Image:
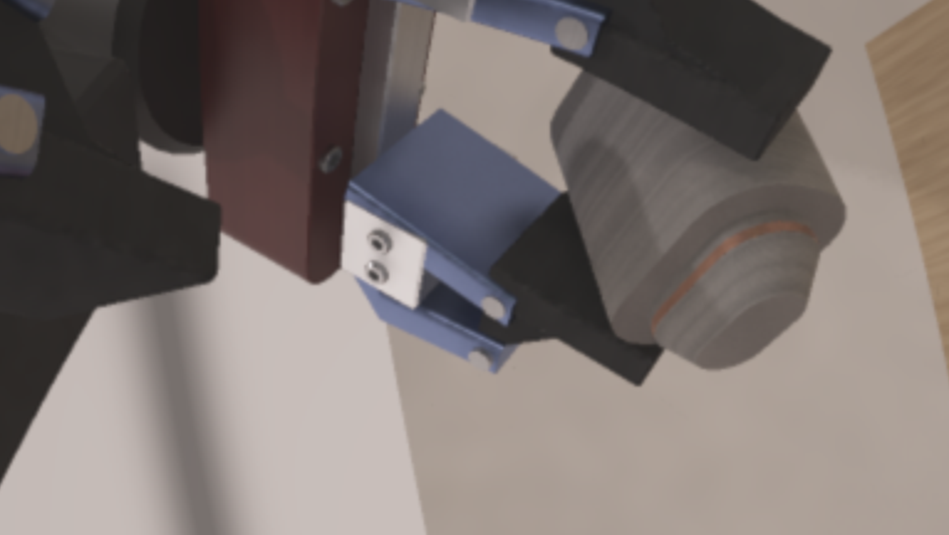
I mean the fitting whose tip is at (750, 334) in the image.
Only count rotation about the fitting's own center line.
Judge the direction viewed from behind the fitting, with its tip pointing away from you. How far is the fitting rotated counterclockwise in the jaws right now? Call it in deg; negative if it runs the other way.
+11

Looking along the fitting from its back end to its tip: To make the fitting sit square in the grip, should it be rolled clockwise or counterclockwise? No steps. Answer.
clockwise

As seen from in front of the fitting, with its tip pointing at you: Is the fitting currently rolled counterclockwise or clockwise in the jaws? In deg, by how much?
clockwise, 11°

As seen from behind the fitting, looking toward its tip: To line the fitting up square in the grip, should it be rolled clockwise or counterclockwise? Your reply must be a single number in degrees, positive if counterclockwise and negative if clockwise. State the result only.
-11
